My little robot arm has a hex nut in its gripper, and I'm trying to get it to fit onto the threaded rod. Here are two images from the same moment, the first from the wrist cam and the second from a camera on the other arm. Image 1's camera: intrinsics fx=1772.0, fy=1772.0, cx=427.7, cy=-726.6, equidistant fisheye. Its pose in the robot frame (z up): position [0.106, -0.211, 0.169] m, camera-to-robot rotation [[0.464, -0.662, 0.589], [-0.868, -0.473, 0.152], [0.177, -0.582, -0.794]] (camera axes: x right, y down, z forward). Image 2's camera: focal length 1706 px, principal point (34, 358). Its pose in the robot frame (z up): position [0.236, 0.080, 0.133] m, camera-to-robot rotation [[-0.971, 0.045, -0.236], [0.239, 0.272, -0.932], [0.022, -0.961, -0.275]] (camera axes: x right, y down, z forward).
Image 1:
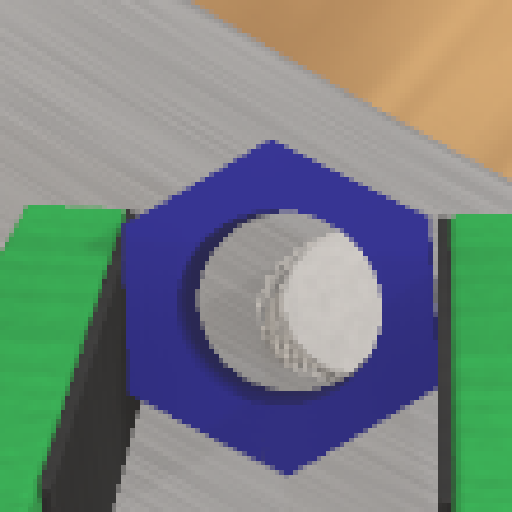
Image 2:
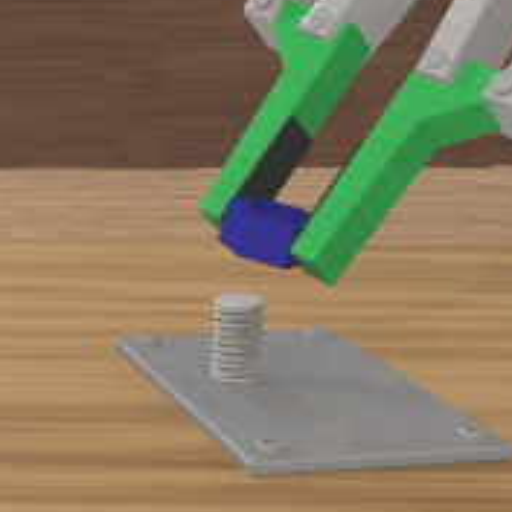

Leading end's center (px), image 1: (292, 301)
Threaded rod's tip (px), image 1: (357, 303)
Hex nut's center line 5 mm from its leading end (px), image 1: (284, 305)
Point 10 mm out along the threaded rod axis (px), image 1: (382, 295)
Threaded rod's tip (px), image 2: (239, 298)
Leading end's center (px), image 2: (264, 253)
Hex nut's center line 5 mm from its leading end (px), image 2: (271, 228)
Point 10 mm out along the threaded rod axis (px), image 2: (242, 248)
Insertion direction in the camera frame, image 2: [-0.02, 0.96, 0.27]
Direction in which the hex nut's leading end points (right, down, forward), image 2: [-0.22, 0.91, 0.34]
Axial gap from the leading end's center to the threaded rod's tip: 9.9 mm
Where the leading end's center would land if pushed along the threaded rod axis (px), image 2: (261, 303)
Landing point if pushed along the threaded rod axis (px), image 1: (275, 309)
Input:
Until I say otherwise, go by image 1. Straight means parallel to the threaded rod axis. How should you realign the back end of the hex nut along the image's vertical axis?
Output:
Tilt it up
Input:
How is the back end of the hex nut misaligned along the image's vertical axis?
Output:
Tilted down
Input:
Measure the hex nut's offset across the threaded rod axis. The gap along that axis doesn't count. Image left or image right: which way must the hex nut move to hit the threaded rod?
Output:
Image right
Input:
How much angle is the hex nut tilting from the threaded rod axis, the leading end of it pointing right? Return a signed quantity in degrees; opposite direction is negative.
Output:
+11
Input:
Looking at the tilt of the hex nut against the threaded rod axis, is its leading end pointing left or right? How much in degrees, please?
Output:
Right, 11°
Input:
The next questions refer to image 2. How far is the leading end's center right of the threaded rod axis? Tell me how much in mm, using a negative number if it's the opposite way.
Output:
+4.2
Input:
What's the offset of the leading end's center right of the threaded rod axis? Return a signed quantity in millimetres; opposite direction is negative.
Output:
+4.2
